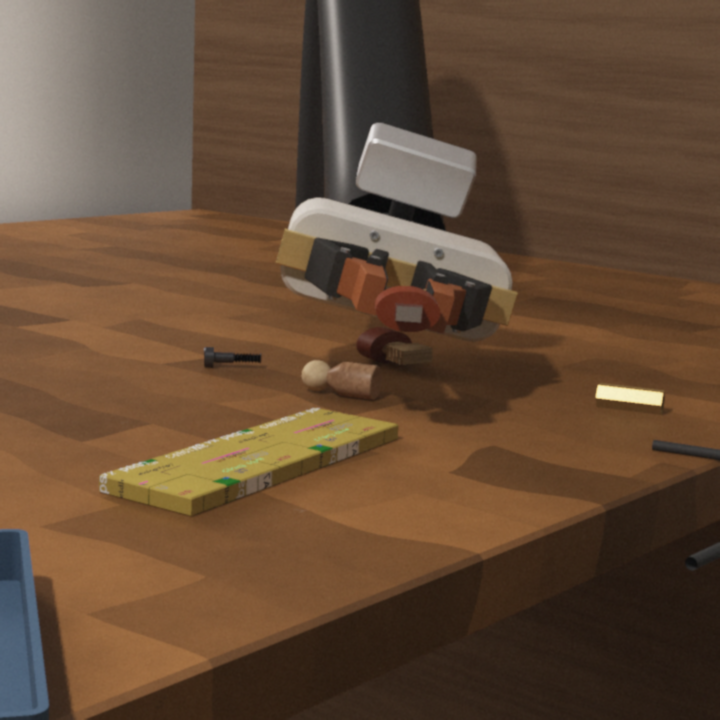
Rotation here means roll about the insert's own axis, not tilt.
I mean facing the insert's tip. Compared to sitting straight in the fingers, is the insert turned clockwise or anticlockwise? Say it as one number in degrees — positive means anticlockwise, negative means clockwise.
+11

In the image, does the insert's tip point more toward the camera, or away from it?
Toward
